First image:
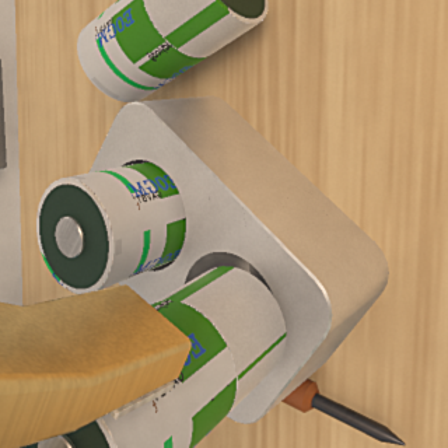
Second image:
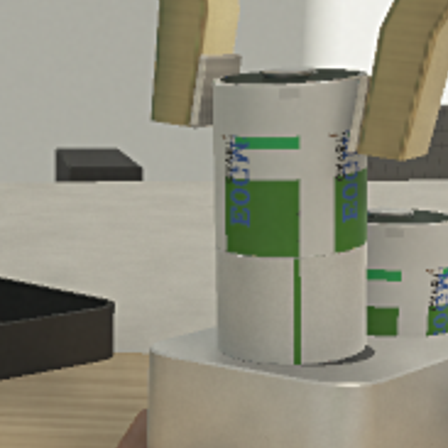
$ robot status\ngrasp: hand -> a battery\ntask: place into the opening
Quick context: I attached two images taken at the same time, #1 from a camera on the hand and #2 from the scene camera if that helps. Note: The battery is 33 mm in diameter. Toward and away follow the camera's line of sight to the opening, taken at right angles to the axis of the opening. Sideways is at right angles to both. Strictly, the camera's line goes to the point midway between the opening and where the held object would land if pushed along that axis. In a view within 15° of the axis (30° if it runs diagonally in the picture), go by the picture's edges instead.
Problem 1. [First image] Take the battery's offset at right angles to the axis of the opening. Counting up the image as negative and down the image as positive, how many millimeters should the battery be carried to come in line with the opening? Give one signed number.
-3 mm
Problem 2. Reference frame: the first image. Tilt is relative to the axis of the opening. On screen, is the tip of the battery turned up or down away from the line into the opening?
up
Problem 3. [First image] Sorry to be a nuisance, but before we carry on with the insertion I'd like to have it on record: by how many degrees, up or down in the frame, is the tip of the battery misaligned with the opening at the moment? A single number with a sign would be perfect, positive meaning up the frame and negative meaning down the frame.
+5°
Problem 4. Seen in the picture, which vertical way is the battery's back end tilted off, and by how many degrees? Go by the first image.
Down, 5°
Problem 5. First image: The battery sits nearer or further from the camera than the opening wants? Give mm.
Nearer, 2 mm.
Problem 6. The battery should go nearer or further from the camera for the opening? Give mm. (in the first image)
Further, 2 mm.
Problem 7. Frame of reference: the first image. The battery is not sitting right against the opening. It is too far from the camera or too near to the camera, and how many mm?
Too near to the camera, by 2 mm.
